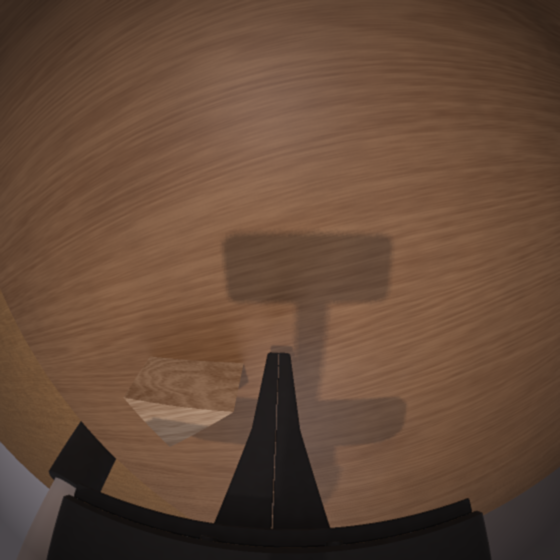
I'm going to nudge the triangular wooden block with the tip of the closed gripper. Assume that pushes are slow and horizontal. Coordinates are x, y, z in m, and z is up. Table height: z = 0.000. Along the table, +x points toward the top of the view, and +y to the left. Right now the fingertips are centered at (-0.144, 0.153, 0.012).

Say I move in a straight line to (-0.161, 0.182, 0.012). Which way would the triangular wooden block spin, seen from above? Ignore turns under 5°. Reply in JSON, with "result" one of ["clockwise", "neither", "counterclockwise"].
{"result": "clockwise"}
